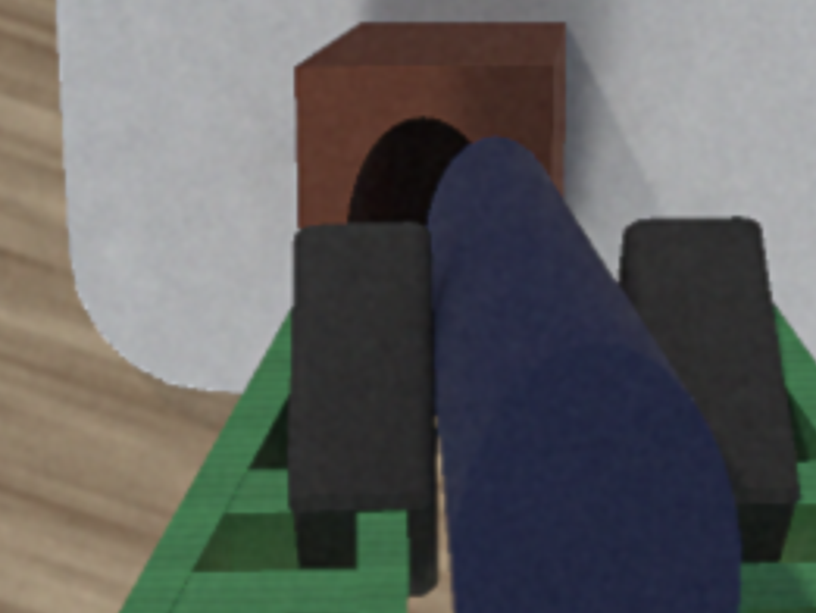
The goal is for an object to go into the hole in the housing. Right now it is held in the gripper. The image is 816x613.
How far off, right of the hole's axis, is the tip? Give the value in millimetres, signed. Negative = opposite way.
5
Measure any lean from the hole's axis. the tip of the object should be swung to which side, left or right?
right
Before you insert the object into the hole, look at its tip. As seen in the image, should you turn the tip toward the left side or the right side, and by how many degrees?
The right side, 5.9 degrees
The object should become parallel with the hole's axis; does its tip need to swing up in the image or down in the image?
up
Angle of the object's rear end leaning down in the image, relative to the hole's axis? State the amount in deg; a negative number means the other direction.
-2.5
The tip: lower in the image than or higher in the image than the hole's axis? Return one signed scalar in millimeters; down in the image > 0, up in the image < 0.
0
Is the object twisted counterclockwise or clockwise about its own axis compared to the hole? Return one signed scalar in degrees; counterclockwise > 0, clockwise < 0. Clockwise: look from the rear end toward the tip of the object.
0.5
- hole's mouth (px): [423, 243]
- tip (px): [495, 258]
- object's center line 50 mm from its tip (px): [552, 443]
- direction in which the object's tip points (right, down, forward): [0.02, -0.22, 0.98]
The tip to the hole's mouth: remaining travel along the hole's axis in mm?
Hard to tell from nearly end-on: roughly 3 to 18 mm. A side view would help.
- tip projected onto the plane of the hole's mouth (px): [500, 242]
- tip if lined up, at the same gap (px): [415, 259]
